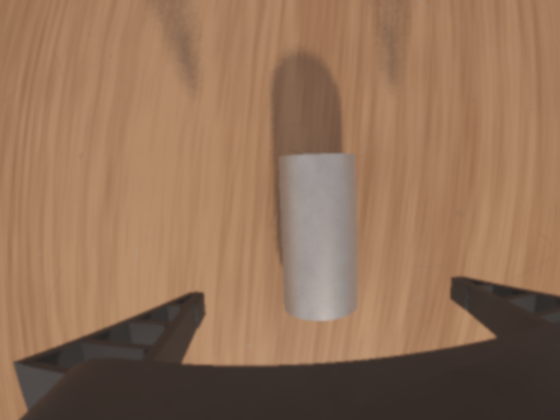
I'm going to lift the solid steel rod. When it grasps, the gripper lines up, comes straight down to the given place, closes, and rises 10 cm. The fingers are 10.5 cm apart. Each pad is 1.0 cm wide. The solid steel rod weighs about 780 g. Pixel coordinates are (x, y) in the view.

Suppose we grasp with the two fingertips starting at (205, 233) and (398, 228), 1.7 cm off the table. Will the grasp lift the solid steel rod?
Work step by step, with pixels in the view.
Way in: clear.
The fingers overlap it by 2.3 cm from their tips.
Width at the pads: 3.9 cm
Once gripped, the pads press on it head-on.
Weight: about 780 g
Center of mass: (319, 233), 0.0 cm horizontally from the middle of where it's gripped
The pads can hold that.
Answer: Yes
